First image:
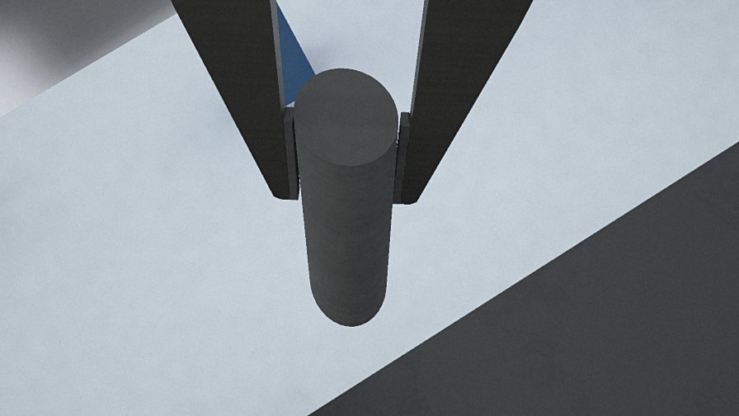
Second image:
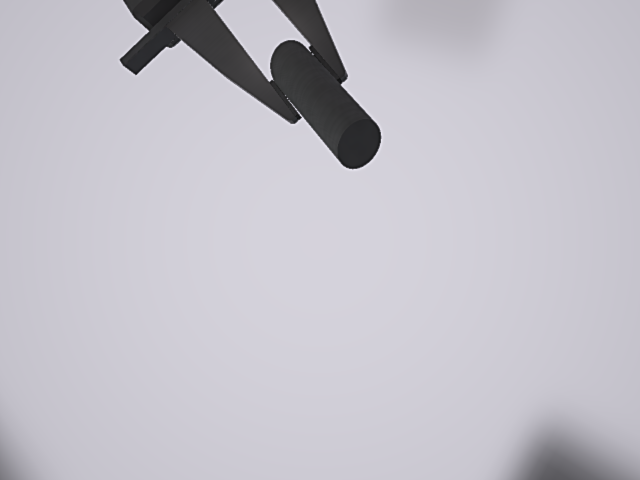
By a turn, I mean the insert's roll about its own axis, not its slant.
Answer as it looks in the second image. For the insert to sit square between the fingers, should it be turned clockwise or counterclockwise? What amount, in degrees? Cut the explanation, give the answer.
8.4° counterclockwise
